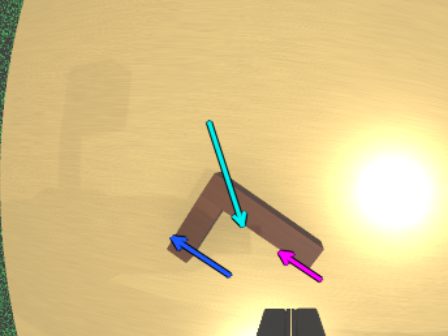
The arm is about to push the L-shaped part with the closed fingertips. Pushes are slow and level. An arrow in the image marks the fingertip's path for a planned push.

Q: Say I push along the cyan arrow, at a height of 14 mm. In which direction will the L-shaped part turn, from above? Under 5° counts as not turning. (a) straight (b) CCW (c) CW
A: b
